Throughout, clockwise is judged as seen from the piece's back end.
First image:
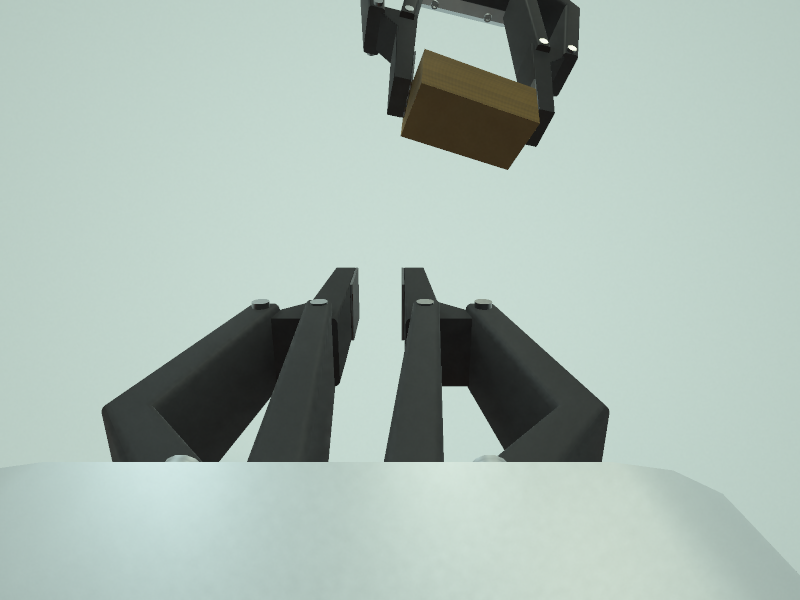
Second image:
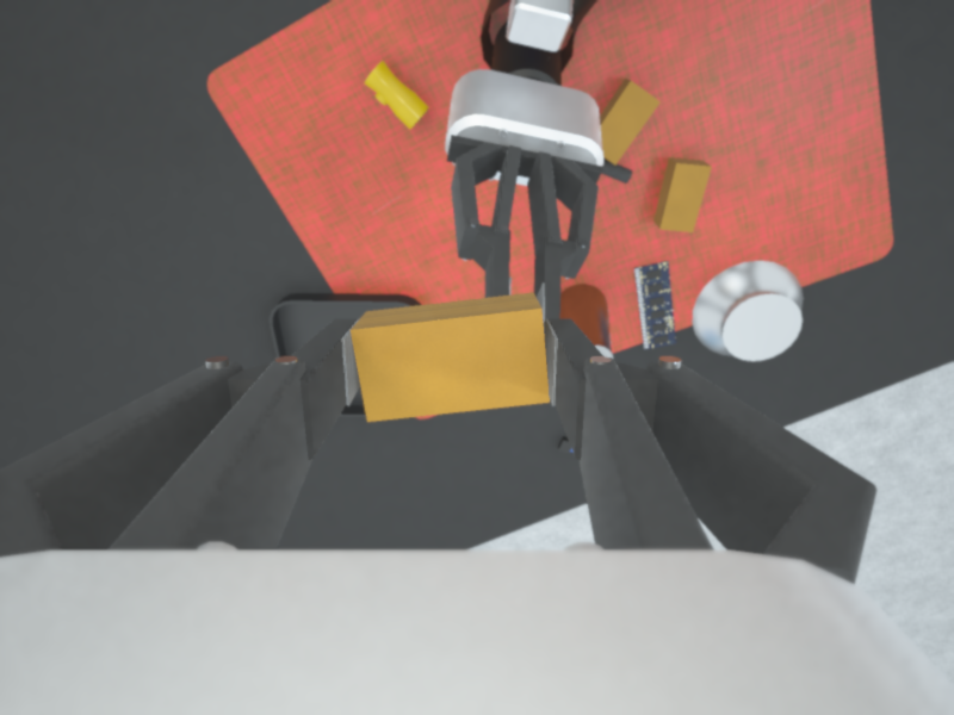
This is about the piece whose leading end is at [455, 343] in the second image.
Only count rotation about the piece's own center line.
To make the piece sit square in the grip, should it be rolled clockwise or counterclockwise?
clockwise
